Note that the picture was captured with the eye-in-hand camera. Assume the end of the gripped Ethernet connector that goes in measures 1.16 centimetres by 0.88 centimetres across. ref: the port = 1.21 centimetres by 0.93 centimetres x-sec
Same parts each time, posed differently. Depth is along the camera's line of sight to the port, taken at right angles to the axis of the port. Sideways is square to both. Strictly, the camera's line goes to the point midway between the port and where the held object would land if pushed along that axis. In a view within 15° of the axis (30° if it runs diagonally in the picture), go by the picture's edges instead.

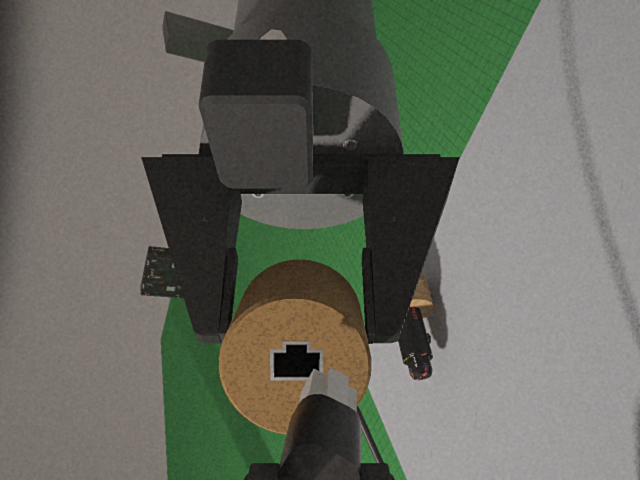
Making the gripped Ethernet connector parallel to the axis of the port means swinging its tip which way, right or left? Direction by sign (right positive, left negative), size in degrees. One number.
-4

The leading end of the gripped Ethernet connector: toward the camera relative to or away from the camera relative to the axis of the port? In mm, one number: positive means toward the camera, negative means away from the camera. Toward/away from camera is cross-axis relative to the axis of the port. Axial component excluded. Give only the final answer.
-1

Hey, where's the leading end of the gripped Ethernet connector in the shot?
(329, 389)

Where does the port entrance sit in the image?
(296, 364)

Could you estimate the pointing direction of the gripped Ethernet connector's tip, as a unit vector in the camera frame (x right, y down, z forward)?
[0.08, -0.23, 0.97]

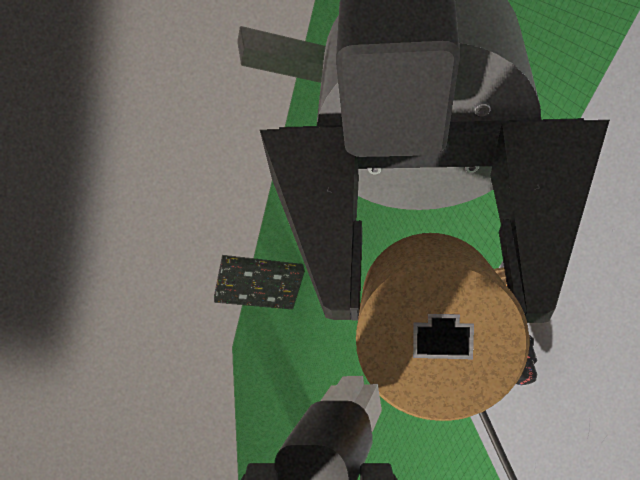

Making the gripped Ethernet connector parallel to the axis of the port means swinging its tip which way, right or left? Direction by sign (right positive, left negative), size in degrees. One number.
-11

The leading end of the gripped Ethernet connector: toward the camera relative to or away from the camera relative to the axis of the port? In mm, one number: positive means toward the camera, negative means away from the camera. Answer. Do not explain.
-13

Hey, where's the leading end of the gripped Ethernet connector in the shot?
(356, 397)

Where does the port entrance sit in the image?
(443, 340)

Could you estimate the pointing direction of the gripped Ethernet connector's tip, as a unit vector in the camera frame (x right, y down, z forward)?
[0.31, -0.17, 0.94]

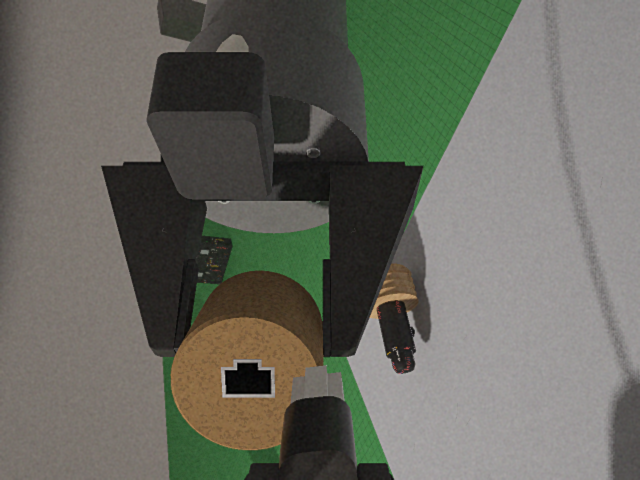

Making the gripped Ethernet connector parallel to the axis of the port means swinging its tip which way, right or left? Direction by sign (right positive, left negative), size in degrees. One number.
0

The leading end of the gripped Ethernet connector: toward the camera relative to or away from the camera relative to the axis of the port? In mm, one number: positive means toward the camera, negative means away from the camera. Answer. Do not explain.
7

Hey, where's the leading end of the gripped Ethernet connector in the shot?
(318, 386)

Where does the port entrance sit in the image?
(248, 382)

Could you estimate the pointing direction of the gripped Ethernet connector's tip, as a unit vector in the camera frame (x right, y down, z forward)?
[0.00, -0.26, 0.97]

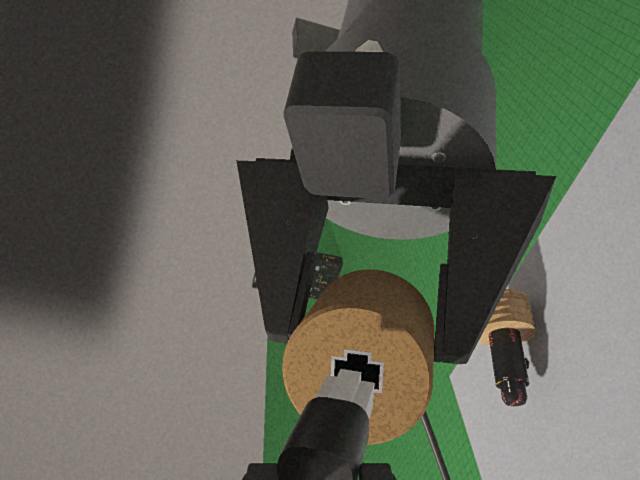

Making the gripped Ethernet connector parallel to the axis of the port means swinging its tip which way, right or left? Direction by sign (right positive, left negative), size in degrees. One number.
-1

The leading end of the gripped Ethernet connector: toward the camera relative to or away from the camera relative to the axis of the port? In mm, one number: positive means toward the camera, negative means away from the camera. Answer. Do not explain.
2

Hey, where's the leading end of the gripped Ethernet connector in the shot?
(349, 391)

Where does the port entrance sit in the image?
(356, 374)

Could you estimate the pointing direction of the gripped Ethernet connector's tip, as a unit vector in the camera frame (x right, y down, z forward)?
[0.25, -0.22, 0.94]

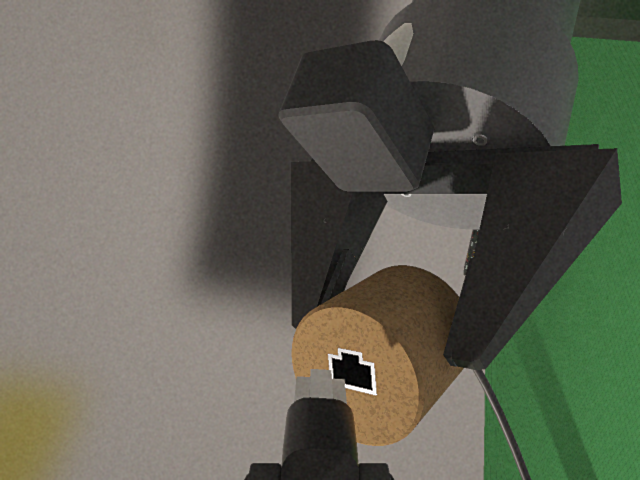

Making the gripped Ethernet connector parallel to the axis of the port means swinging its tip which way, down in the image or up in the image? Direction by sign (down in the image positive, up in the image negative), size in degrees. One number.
22

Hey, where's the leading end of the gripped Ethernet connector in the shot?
(319, 389)

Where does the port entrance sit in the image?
(351, 373)

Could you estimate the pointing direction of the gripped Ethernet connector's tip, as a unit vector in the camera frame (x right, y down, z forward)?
[0.00, -0.23, 0.97]
